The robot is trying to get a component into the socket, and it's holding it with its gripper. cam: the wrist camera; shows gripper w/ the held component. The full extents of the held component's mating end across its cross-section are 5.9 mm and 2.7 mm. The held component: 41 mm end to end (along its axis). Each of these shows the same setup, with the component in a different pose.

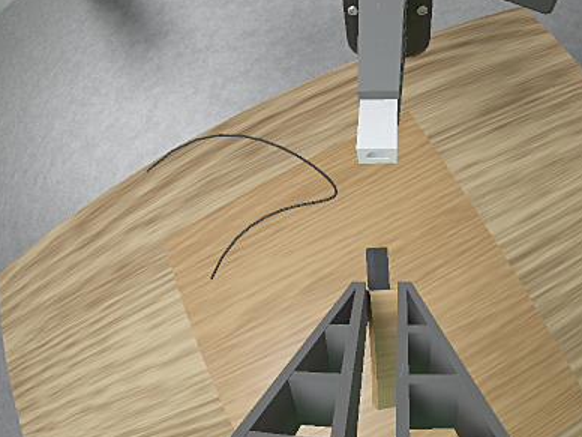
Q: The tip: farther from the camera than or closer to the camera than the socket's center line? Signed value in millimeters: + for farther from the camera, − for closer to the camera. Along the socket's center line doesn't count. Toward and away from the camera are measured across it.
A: 3
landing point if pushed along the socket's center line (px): (380,162)

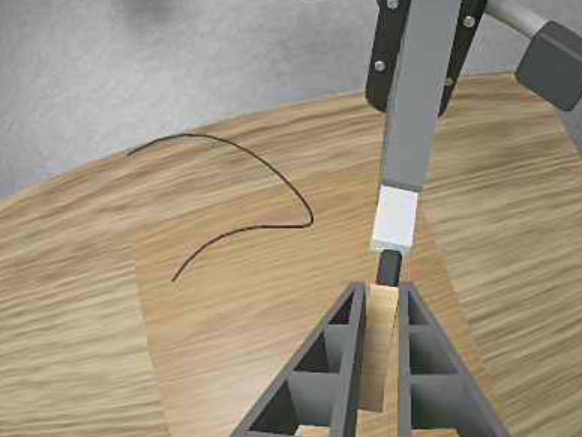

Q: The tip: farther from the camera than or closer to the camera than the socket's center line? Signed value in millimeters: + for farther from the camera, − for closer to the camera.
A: -4
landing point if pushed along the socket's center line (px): (393,242)

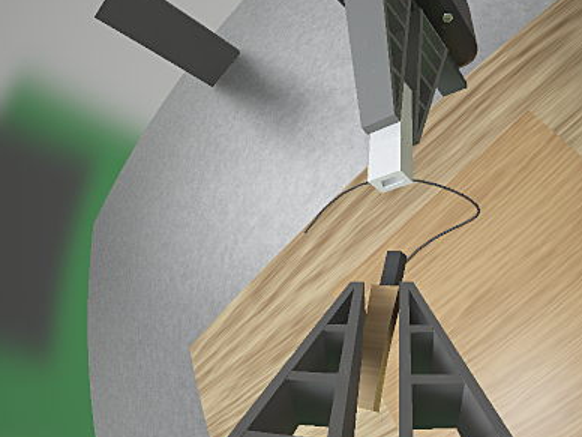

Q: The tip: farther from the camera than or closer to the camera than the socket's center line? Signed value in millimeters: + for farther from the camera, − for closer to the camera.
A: 3
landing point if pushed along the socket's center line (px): (396,188)

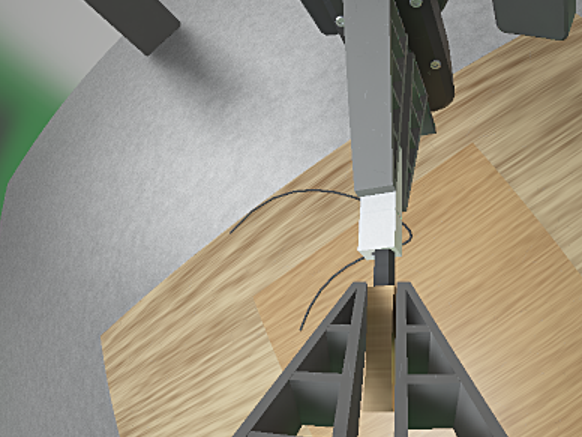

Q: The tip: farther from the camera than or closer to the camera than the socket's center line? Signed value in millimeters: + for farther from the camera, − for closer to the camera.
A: -7
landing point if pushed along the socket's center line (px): (383,244)

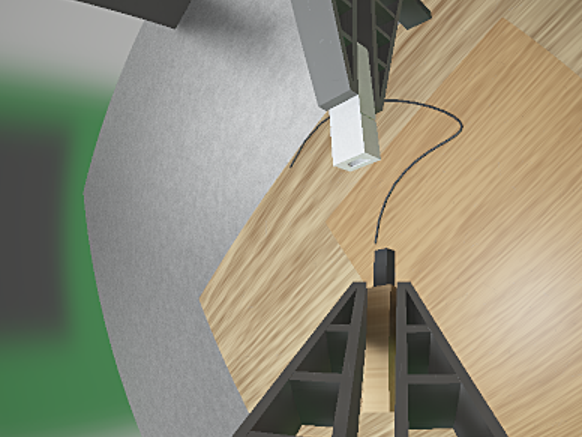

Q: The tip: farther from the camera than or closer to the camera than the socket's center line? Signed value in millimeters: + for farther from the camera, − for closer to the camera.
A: 5
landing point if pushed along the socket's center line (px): (373,167)

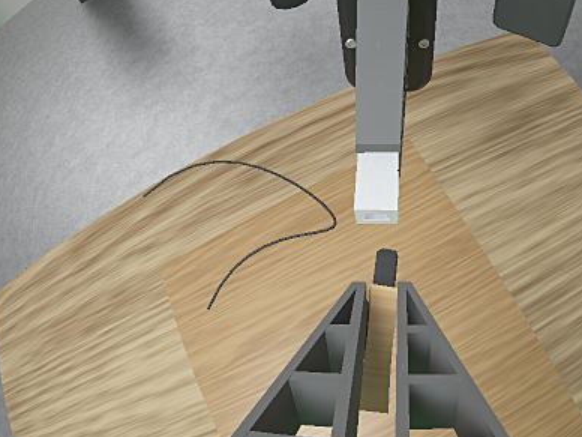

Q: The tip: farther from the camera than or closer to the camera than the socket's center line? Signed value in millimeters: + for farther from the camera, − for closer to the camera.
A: 8
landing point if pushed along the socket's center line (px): (388,231)

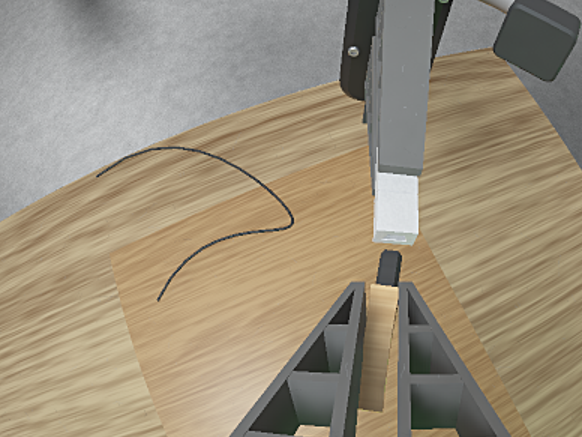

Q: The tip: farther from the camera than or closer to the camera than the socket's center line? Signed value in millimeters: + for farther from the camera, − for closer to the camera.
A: 4
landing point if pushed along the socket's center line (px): (391,244)

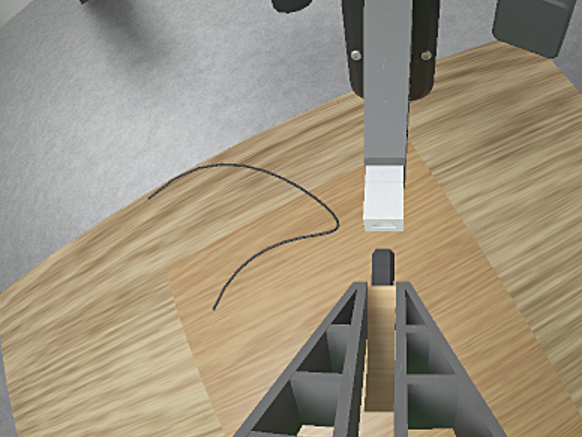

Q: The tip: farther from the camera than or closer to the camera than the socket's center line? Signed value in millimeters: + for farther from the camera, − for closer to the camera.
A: 0
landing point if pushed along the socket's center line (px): (383,225)
